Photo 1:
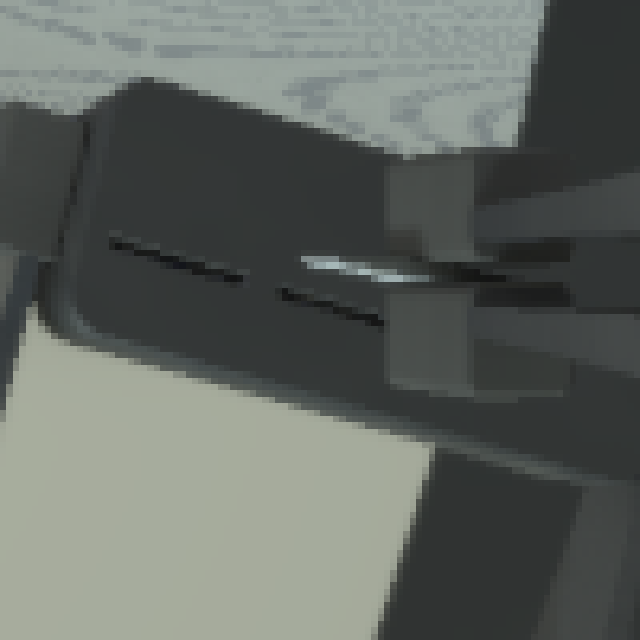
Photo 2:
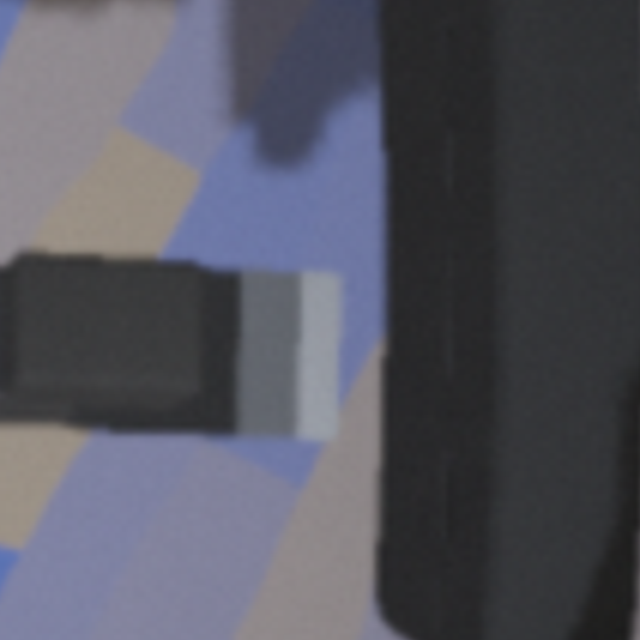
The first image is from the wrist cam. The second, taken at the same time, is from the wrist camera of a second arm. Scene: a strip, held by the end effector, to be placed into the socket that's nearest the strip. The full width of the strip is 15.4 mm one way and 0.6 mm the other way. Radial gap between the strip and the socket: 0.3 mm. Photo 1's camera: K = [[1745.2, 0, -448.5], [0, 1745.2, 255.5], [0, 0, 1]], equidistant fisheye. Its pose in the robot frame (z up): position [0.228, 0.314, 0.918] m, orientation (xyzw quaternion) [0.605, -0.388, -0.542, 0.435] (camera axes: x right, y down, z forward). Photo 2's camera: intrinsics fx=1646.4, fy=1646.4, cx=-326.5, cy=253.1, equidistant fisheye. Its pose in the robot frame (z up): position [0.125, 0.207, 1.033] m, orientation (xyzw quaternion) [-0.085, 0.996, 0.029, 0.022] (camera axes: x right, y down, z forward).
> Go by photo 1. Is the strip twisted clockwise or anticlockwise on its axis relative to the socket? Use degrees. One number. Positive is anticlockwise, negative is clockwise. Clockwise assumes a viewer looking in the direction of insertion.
5

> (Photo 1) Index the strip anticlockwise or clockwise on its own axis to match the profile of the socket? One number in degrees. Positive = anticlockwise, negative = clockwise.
-5
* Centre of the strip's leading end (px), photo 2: [337, 356]
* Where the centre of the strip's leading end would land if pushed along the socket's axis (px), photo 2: [438, 355]
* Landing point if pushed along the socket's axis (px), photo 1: [327, 276]

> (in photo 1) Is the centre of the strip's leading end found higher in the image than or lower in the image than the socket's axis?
Higher

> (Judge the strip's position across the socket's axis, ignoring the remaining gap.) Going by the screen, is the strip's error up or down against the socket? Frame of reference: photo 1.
The error is up on the screen.

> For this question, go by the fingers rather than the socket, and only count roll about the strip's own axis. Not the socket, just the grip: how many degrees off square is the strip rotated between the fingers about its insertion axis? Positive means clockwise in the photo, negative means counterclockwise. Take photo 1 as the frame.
10°

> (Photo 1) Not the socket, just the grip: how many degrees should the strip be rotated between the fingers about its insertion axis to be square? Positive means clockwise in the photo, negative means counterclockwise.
-10°
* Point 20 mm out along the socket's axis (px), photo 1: [418, 303]

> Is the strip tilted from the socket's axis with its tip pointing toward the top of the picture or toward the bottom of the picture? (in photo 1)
Up
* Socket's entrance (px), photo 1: [343, 309]
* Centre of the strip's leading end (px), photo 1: [364, 272]

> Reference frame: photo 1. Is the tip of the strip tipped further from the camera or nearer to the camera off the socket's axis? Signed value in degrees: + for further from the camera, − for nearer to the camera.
-2
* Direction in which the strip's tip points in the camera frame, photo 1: [0.01, 0.01, 1.00]
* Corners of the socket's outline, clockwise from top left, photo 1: [281, 286], [405, 323], [403, 332], [279, 295]

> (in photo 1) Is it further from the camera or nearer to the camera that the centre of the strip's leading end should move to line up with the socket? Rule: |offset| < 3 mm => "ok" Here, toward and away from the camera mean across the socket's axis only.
ok

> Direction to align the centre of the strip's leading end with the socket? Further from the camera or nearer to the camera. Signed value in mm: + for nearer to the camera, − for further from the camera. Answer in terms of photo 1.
-1.6
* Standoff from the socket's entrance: 10.5 mm
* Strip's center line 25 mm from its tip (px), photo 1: [478, 272]
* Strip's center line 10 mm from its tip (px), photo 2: [238, 352]
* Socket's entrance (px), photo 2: [451, 327]
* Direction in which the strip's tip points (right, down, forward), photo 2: [1.00, 0.05, -0.01]

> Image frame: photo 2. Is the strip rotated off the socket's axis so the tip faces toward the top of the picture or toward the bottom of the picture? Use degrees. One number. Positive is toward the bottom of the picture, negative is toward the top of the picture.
3

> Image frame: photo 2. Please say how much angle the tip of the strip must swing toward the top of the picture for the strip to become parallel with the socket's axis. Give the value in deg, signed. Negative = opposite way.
3
